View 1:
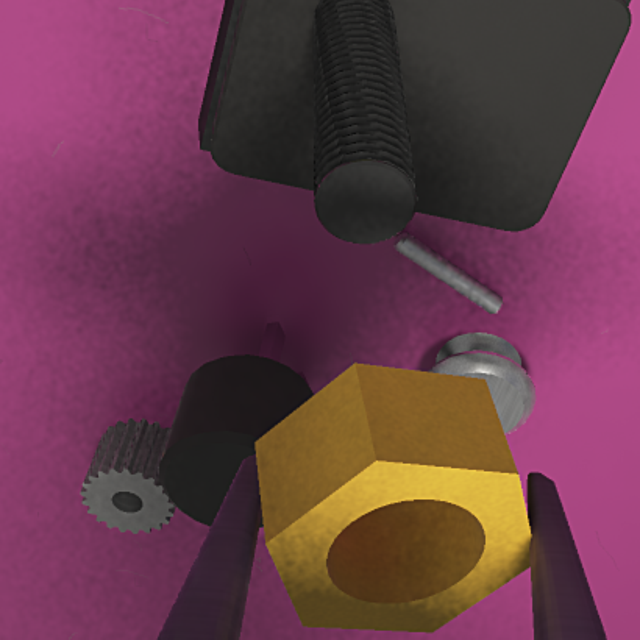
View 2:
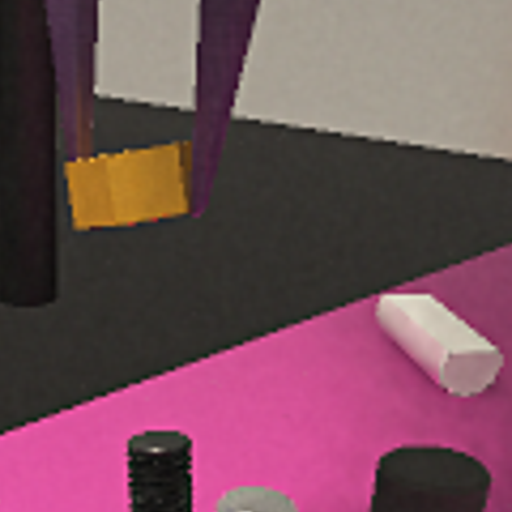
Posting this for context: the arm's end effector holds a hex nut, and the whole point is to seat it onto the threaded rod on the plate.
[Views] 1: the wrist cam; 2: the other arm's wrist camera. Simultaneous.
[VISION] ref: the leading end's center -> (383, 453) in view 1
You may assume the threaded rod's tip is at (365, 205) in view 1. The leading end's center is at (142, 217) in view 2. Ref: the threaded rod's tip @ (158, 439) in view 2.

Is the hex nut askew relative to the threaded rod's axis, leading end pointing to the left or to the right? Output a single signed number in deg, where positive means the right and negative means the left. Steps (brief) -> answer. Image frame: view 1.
Leading end at (383, 453)
10 mm back along its center line: (396, 510)
If it were straight, that would be at (387, 511)
The difference has a component of 9.1 px to the right
At about 7.58 px/mm, that's 9.1 / 7.58 = 1.2 mm
Its back end leans asin(1.2 / 10) = 7° that way, so its leading end points to the left
=> -7

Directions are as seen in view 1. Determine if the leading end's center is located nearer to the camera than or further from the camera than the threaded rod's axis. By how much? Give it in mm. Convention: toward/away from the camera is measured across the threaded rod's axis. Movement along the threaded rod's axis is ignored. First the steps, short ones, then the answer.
View 1: leading end at (383, 453), threaded rod at (365, 205)
View 2: leading end at (142, 217), threaded rod at (158, 439)
Let g be the gap along the axis, d the offset away from view 1's camera, and s the offset to the right in view 1
s ≈ 0.3 mm
In view 1 it looks 34.6 mm out along the axis: 0.58 g + 0.81 d = 34.6
In view 2 it looks 60.0 mm out along the axis: 0.95 g + 0.26 d + 0.16 s = 60.0
Solving: g = 63.9 mm, d = -3.1 mm
=> nearer, 3.1 mm
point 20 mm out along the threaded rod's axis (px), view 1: (370, 273)
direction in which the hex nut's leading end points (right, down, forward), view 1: [-0.16, -0.58, 0.80]
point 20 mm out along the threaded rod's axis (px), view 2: (156, 373)
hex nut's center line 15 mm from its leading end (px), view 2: (134, 159)
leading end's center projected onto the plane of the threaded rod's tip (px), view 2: (151, 443)
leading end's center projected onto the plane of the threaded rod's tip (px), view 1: (366, 189)
